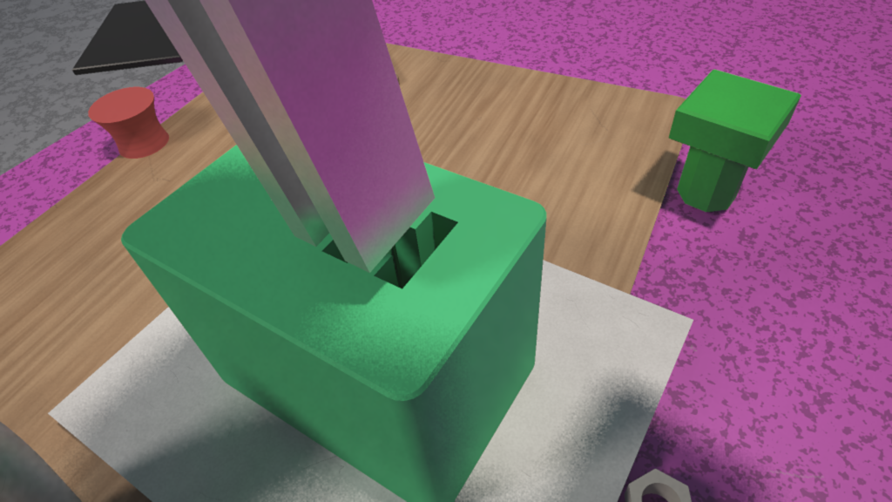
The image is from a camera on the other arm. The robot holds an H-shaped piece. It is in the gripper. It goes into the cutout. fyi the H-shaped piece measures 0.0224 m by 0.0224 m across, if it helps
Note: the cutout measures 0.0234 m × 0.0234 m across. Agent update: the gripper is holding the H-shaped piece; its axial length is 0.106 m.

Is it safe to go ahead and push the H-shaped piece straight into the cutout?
Not yet. Swing the H-shaped piece's upper end 8 degrees right, pivoting on its tip. Turn it 3 degrees counterclockwise, as seen from its upper end. Shift the H-shaped piece 4.8 mm right and 4.1 mm farther from the camera. Then push it straight in.
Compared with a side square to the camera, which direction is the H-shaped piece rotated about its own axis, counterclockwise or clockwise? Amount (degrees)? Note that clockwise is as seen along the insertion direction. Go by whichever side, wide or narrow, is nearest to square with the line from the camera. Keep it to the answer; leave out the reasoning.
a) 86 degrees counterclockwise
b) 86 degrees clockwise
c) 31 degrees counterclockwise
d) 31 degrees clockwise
c
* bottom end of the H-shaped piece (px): (364, 217)
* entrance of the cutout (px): (390, 236)
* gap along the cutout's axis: 11.6 mm
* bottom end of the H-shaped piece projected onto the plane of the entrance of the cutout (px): (373, 253)
